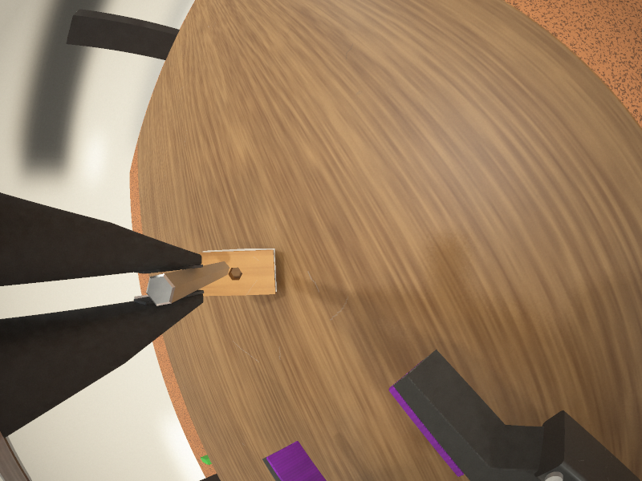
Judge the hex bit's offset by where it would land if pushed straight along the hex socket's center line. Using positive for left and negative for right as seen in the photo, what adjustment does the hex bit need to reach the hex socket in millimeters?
-2.1 mm

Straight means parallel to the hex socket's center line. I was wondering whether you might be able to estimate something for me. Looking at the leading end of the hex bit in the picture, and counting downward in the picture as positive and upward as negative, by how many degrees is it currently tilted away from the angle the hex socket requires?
+2.0°

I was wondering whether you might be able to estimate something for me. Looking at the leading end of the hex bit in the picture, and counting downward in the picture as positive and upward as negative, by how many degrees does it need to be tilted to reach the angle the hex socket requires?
-2.0°

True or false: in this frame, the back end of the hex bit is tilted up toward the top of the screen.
True

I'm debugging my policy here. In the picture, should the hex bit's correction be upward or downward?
Downward

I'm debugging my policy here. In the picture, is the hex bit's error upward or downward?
Upward

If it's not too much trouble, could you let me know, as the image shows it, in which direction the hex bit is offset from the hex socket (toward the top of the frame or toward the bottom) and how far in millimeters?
Toward the top of the frame, 5.6 mm

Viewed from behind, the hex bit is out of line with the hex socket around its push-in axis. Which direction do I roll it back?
Clockwise
